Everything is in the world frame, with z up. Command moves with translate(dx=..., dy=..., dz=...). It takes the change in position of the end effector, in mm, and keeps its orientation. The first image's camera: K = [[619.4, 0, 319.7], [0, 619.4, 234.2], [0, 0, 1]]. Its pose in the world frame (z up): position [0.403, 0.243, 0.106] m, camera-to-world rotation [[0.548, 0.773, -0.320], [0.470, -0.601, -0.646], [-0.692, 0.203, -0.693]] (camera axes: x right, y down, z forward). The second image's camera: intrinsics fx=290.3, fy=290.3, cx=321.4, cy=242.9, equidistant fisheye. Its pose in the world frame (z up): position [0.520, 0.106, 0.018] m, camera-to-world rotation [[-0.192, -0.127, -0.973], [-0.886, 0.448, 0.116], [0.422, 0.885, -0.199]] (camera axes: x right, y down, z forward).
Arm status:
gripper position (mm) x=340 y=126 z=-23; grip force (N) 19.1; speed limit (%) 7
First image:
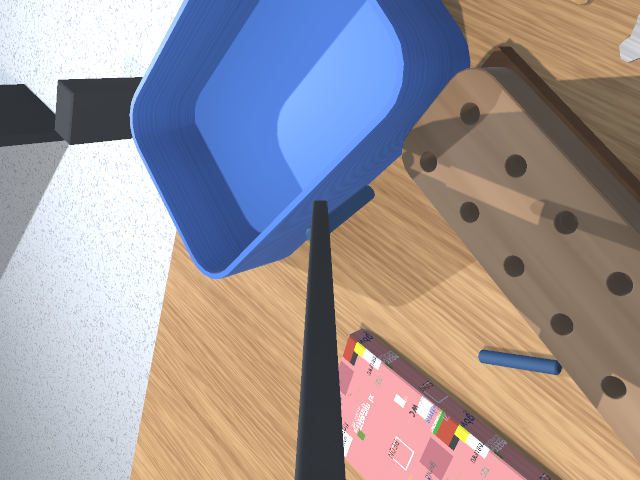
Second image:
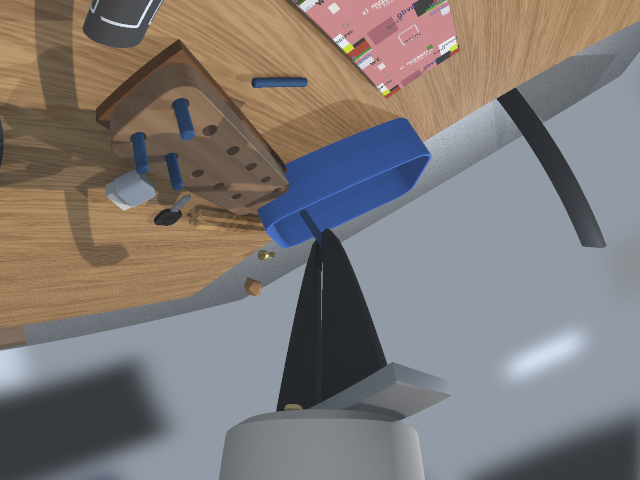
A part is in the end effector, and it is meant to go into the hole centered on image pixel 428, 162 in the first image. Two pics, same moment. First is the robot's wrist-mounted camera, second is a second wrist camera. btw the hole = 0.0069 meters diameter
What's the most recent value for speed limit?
7%
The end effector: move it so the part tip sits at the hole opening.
translate(dx=0, dy=10, dz=-23)
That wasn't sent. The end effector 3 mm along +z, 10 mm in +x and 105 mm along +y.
translate(dx=10, dy=105, dz=3)
